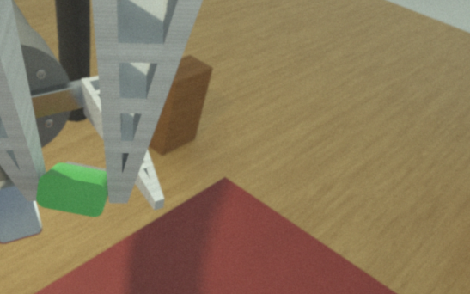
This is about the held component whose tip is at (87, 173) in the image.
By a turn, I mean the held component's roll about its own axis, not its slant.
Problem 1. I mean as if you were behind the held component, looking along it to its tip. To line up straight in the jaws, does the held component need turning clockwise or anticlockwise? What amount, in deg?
9.8 degrees anticlockwise
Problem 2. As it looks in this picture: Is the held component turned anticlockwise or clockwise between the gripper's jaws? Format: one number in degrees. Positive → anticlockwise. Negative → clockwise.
-9.8
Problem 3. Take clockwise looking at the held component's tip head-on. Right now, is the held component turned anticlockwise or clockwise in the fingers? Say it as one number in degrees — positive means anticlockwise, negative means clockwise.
9.8
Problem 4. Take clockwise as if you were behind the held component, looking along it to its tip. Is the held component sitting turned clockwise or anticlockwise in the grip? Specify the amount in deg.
9.8 degrees clockwise
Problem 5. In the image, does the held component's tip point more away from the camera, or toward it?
away
